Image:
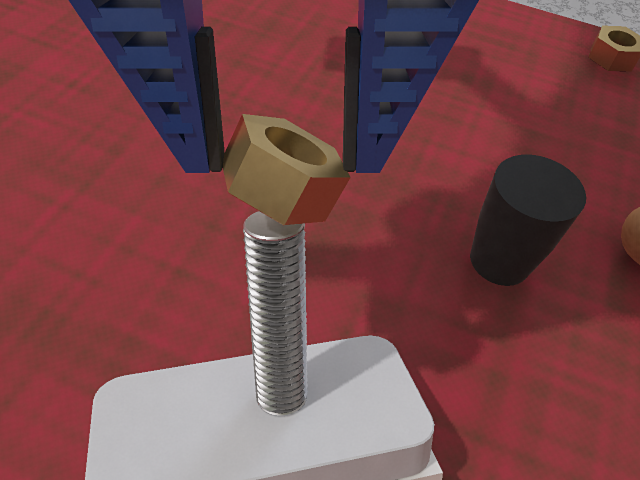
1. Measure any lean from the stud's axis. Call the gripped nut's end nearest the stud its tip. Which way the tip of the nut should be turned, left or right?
It should be turned to the right.
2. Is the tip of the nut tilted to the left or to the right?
The tip is tilted to the left.
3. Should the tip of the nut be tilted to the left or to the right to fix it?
The tip should be tilted to the right.
